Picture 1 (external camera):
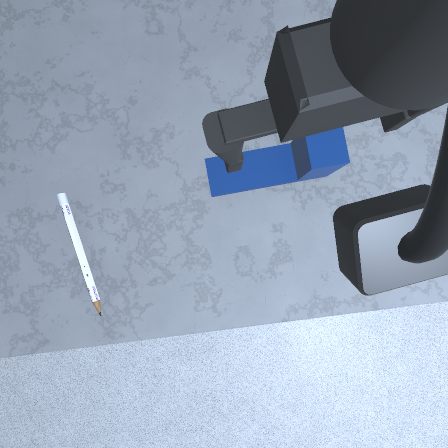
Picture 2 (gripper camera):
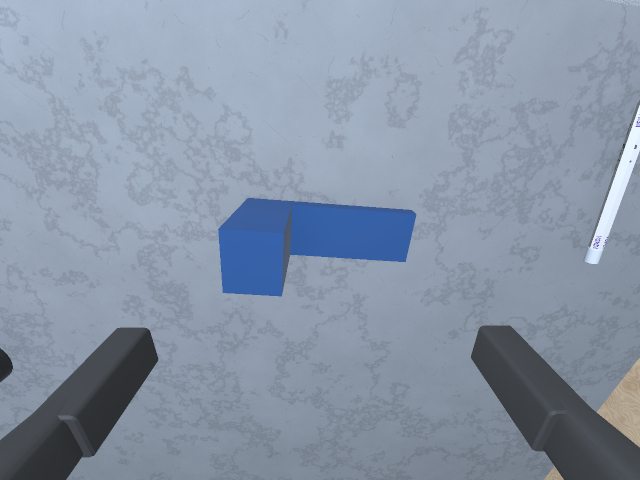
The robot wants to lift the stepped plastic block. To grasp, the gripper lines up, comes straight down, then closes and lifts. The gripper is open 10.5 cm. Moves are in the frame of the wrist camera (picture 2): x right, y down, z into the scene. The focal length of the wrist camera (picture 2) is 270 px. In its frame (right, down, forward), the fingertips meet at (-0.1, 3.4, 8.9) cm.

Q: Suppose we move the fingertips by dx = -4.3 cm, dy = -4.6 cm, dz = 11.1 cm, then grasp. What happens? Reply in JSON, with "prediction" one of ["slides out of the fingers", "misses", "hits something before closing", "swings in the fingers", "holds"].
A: {"prediction": "holds"}
